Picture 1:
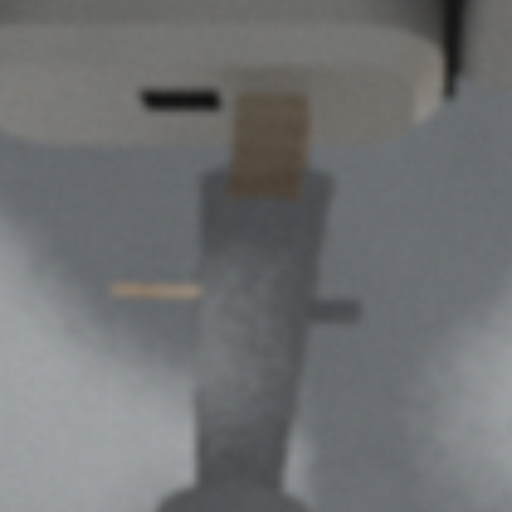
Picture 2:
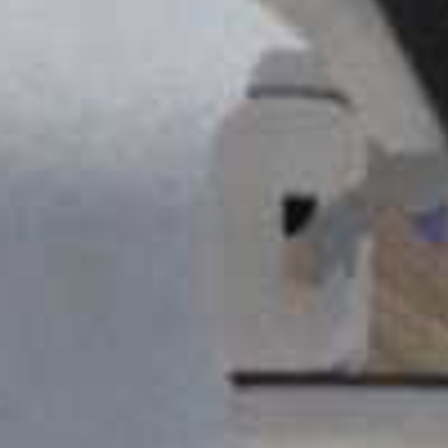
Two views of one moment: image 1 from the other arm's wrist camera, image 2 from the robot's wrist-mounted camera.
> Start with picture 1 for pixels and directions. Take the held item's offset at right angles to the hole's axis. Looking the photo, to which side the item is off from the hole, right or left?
Right

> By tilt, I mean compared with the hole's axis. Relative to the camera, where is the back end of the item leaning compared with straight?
Toward the camera

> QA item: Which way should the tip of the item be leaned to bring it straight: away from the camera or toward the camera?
The tip should be leaned 22° toward the camera.

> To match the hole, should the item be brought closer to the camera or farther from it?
Farther

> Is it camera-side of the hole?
Yes.

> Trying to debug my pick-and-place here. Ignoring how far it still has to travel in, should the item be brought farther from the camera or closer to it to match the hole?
Farther

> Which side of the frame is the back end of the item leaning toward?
Left

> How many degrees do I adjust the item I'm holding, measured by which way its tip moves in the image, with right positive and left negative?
-4°

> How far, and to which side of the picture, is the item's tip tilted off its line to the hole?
4° to the right
